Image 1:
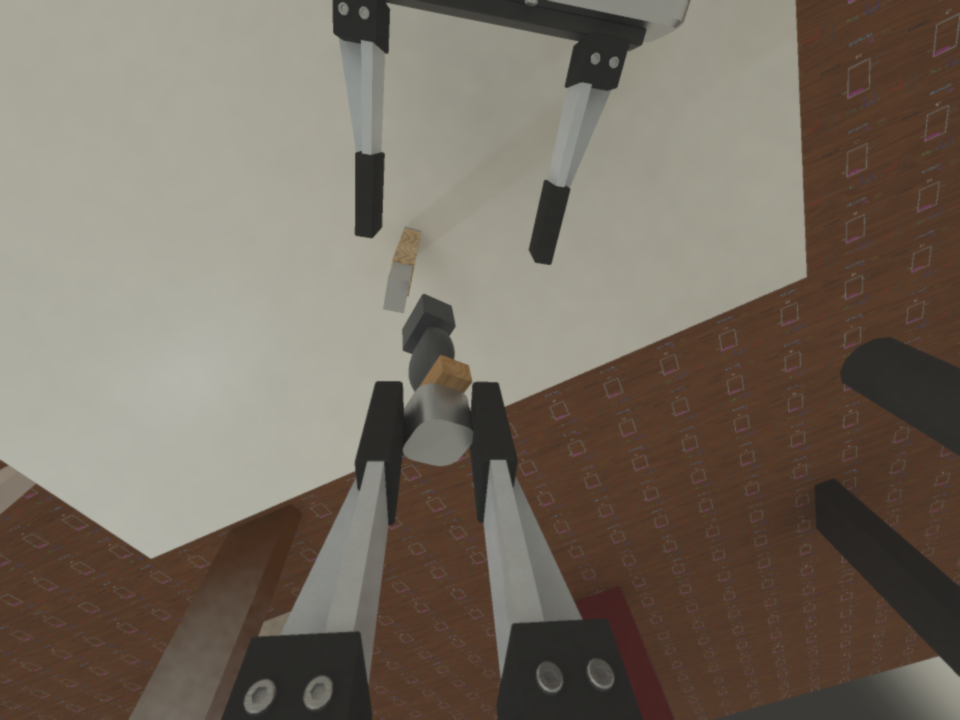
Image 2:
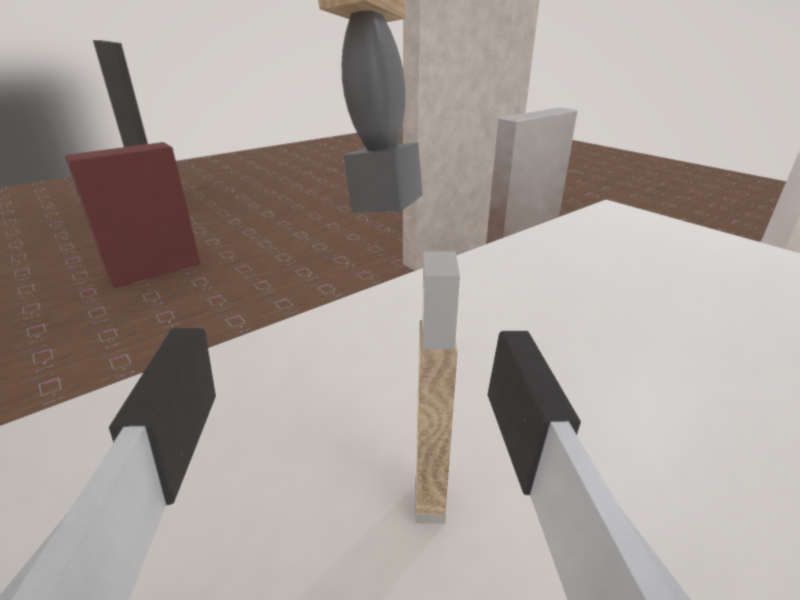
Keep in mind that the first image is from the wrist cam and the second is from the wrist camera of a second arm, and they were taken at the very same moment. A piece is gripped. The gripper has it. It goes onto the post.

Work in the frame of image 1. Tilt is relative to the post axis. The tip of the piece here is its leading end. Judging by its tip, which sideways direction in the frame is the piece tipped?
Left

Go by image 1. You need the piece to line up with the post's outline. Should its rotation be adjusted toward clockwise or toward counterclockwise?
It should be adjusted toward counterclockwise.

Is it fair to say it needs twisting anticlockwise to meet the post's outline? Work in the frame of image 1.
Yes

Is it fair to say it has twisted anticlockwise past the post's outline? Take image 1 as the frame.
No

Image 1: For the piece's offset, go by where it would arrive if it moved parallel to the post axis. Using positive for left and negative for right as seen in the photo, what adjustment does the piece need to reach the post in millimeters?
+16.9 mm

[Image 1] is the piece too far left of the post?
no

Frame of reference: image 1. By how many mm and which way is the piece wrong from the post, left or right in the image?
16.9 mm right

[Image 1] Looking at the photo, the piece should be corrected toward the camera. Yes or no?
Yes

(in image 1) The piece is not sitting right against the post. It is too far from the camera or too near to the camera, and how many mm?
Too far from the camera, by 0.9 mm.

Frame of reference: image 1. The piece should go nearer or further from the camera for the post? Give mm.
Nearer, 0.9 mm.

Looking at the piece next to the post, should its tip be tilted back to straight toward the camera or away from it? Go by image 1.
Its tip should be tilted back away from the camera.

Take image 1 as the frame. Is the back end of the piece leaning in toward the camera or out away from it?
away

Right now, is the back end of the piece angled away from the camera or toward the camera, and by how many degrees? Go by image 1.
Away from the camera, 9 degrees

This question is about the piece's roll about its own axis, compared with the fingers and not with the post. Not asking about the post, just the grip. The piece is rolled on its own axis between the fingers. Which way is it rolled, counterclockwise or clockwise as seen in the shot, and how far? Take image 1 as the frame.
Clockwise, 27°
